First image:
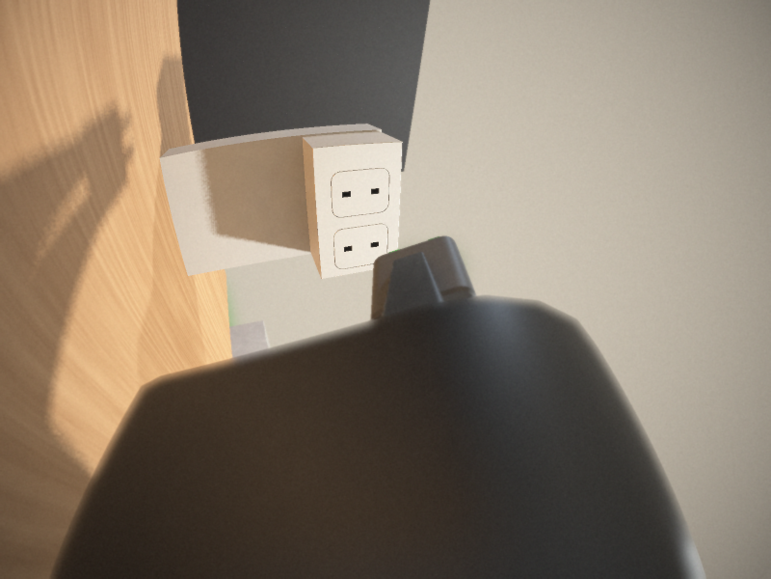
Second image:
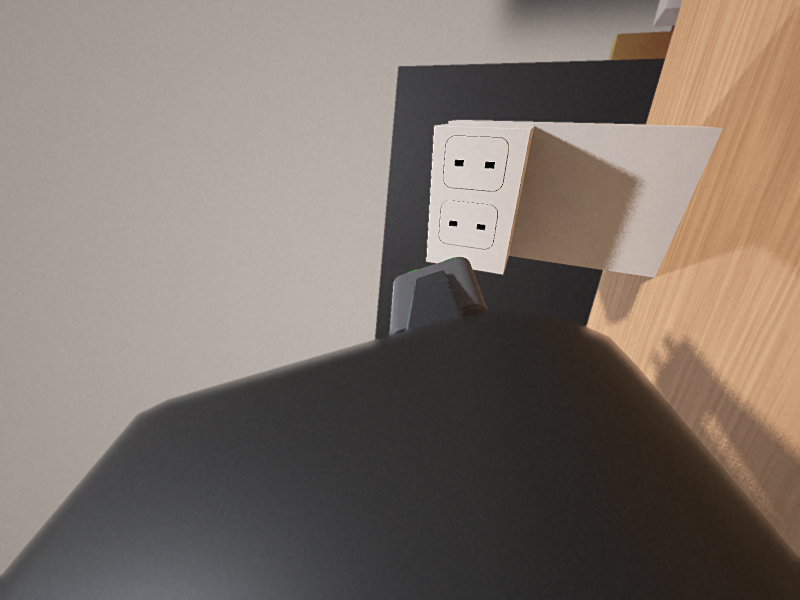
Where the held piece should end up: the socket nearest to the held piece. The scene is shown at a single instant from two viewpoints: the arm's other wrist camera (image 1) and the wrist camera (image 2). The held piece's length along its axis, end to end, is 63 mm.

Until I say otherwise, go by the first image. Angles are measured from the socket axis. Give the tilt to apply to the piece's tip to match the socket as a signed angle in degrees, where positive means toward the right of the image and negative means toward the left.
-21°
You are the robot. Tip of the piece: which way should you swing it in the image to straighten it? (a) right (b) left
b
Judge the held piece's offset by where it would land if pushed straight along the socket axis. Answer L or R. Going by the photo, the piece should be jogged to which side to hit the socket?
L
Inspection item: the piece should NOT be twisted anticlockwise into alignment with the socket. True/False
True
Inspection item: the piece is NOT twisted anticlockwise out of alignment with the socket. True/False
False
